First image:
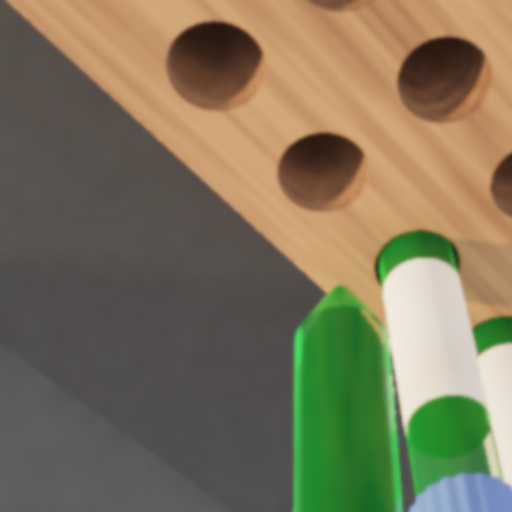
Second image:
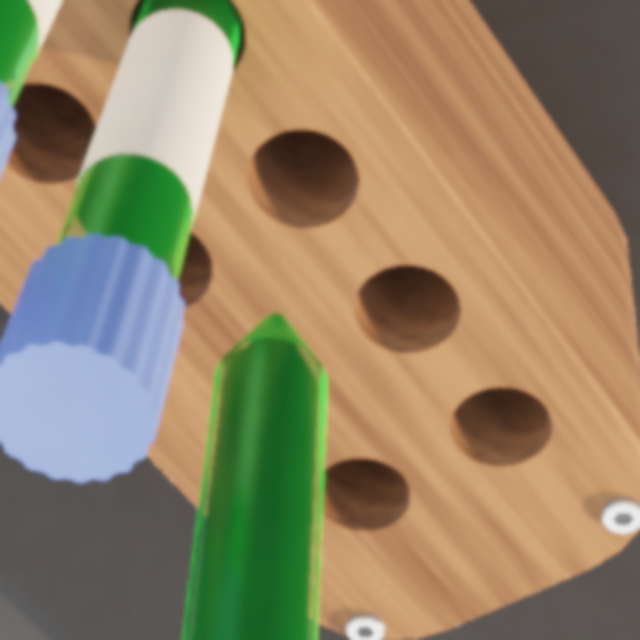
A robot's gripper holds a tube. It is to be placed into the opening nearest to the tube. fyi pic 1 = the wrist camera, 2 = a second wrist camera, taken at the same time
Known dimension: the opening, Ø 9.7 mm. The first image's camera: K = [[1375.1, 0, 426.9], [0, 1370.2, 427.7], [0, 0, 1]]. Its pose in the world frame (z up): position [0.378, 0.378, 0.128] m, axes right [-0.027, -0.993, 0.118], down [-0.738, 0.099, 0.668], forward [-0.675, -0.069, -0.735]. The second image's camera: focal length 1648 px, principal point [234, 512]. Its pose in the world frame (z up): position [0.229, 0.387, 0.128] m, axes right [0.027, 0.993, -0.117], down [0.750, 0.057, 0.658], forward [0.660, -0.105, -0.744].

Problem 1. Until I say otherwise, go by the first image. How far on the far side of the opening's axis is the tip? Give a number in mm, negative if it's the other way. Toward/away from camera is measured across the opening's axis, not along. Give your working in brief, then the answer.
The first image: tip at [340, 294], opening at [323, 173]
The second image: tip at [275, 323], opening at [303, 179]
Let g be the gap along the axis, d the offset away from the first image's camera, and s the offset to the right in the first image
s ≈ 0.3 mm
In the first image it looks 11.2 mm out along the axis: 0.52 g + 0.85 d = 11.2
In the second image it looks 11.0 mm out along the axis: 0.5 g - 0.85 d + 0.15 s = 11.0
Solving: g = 21.7 mm, d = -0.1 mm
Answer: -0.1
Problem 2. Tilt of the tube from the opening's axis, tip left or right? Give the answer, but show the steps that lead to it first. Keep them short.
Tip at [340, 294]
20 mm back along its center line: [345, 436]
If it were straight, that would be at [358, 437]
The difference has a component of 12.2 px left
At about 12.13 px/mm, that's 12.2 / 12.13 = 1.0 mm
Its back end leans asin(1.0 / 20) = 3° that way, so its tip points right
Answer: right
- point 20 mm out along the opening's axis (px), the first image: [336, 285]
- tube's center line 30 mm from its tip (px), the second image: [253, 601]
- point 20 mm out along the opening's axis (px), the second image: [281, 310]
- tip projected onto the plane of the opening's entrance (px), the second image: [299, 180]
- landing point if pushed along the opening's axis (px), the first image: [325, 171]
